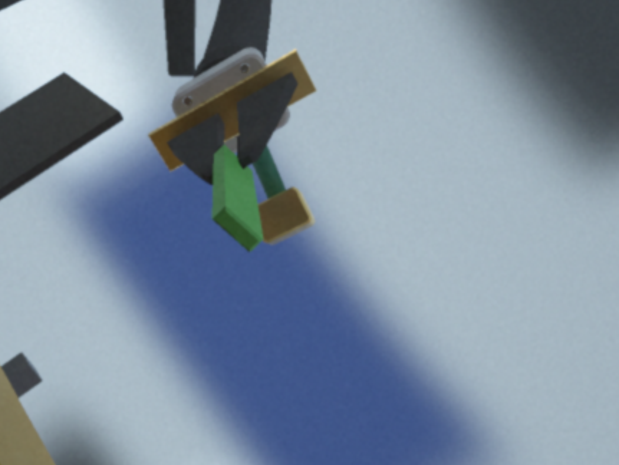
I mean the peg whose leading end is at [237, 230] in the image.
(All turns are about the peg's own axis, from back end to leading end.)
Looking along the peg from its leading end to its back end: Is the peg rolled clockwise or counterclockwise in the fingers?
Counterclockwise

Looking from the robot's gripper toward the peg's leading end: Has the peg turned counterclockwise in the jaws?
No

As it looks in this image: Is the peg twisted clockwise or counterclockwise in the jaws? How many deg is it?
Counterclockwise, 18°
